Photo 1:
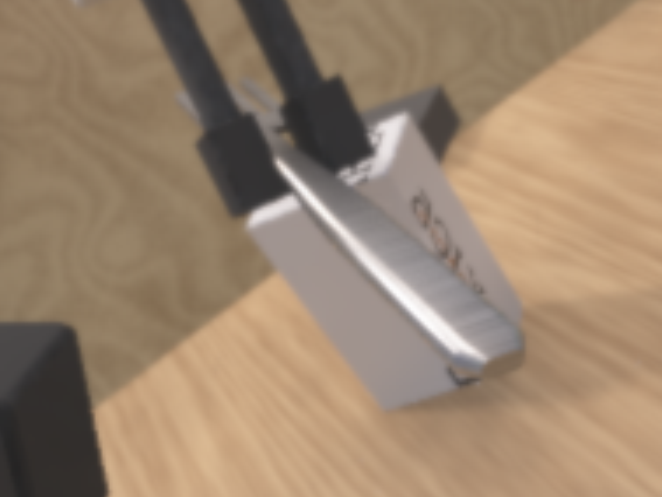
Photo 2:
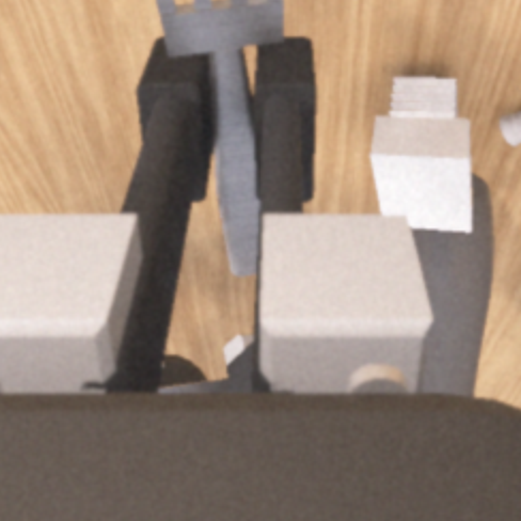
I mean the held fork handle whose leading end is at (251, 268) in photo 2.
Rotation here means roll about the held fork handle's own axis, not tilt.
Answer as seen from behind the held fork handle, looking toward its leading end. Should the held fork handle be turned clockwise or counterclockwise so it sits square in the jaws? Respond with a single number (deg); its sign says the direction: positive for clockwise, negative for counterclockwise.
10
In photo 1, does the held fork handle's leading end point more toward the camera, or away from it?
Toward
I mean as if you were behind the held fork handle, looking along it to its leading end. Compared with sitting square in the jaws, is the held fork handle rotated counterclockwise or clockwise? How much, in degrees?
Counterclockwise, 10 degrees
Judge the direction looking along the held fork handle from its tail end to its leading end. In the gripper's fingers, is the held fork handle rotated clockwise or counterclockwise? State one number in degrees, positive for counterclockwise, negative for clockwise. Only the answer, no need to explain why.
10
